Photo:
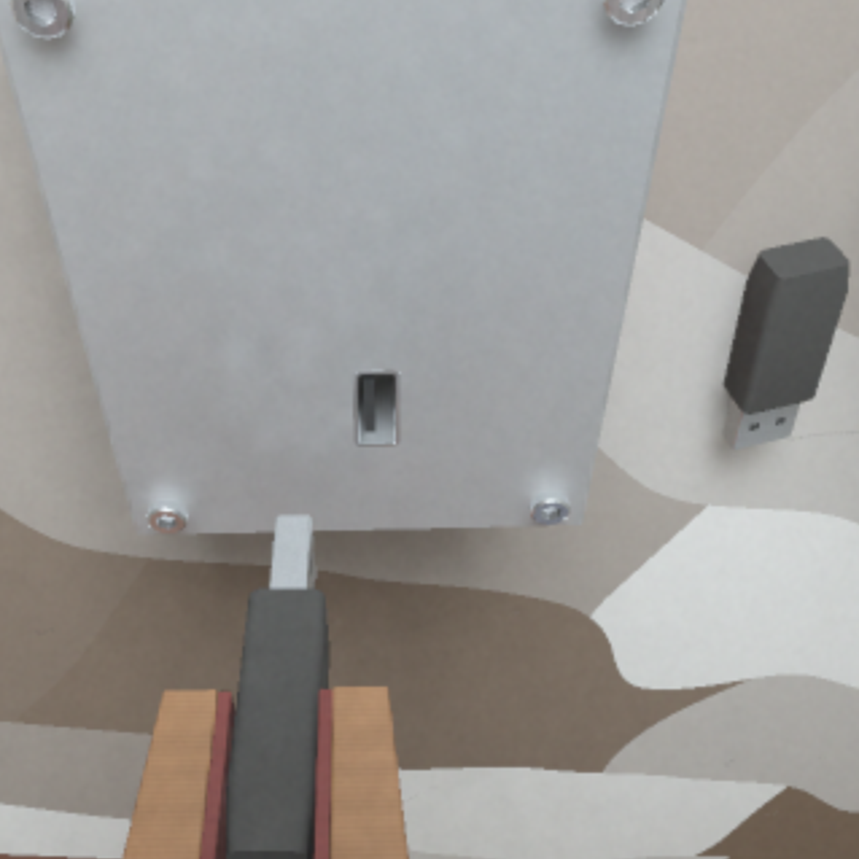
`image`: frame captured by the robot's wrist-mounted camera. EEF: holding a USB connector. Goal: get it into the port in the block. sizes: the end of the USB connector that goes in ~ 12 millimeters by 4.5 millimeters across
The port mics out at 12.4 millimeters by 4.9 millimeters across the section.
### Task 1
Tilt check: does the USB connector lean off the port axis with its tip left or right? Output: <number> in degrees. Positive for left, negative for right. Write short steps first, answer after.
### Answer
Tip at [296, 544]
30 mm back along its center line: [280, 757]
If it were straight, that would be at [287, 758]
The difference has a component of 6.9 px left
At about 9.01 px/mm, that's 6.9 / 9.01 = 0.8 mm
Its rear end leans asin(0.8 / 30) = 2° that way, so its tip points right
Final answer: -2
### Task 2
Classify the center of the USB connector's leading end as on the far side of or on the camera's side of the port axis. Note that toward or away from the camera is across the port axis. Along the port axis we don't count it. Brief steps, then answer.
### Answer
Tip at [296, 544], port at [376, 410]
Gap along the axis ≈ 8.4 mm
Pushed straight in, it lands at [299, 495]
Its miss has a component of 86.3 px away from the camera
Scale that way ≈ 5.16 px/mm
Offset = 86.3 / 5.16 = 16.7 mm
Final answer: far side
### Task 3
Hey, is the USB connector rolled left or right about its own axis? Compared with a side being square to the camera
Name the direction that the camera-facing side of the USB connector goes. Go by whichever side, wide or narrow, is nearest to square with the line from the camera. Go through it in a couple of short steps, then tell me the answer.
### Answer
Across its tip, its midline runs from [279, 544] to [313, 544]
Square to the camera, that would run from [279, 542] to [313, 545]
So it's rolled about 7° left
Final answer: left
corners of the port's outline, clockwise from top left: [356, 374], [395, 373], [395, 443], [358, 444]
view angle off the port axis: 45°
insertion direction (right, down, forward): [-0.02, -0.70, 0.71]
